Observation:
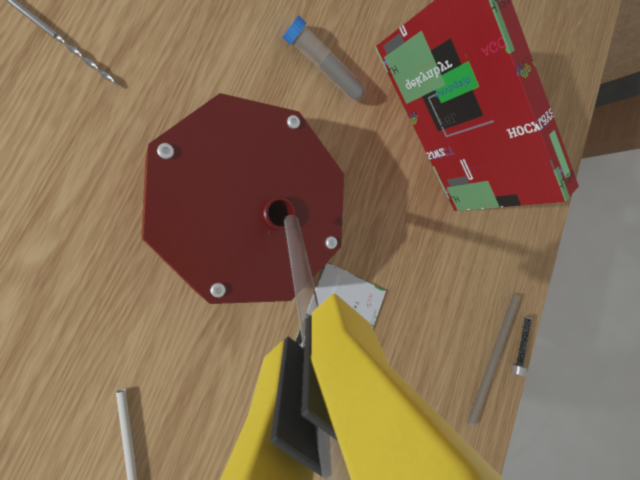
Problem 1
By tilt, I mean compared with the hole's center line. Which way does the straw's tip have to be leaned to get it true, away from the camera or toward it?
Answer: Toward
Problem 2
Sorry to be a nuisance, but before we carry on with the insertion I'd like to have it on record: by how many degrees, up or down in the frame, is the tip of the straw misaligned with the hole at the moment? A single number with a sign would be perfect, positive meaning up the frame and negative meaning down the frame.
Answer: +23°
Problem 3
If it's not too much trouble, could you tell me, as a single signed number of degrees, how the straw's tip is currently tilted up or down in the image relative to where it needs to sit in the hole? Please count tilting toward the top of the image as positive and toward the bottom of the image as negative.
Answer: +23°
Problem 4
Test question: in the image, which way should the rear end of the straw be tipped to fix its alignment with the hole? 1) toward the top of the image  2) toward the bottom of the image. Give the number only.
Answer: 1
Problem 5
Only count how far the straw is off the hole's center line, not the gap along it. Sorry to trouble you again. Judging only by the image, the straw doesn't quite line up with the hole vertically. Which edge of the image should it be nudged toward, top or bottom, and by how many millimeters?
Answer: Top, 4.9 mm
